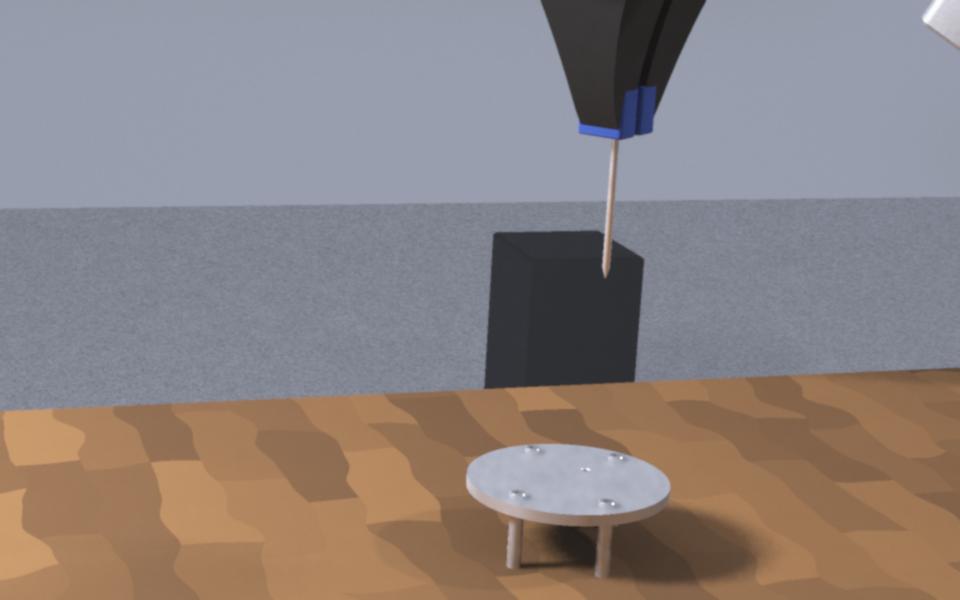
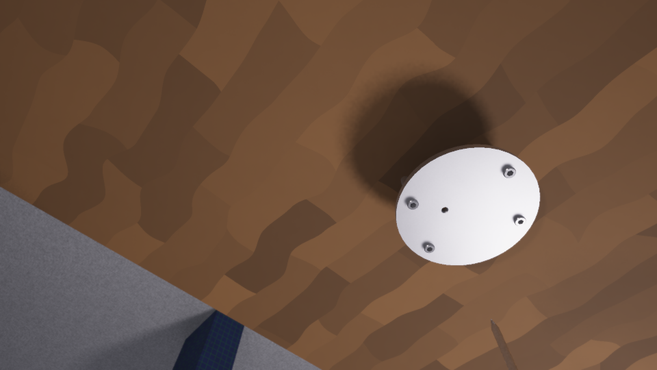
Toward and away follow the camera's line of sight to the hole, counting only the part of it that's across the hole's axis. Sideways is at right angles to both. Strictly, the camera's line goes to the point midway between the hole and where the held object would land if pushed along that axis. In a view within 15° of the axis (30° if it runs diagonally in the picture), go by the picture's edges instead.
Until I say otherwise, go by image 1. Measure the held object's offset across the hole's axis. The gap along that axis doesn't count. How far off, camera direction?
1 mm too far from the camera.

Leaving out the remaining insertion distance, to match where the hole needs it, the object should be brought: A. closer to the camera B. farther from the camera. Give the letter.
A

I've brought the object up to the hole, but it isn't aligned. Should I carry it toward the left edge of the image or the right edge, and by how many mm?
The left edge, 2 mm

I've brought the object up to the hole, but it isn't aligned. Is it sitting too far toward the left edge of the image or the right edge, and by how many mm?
The right edge, 2 mm
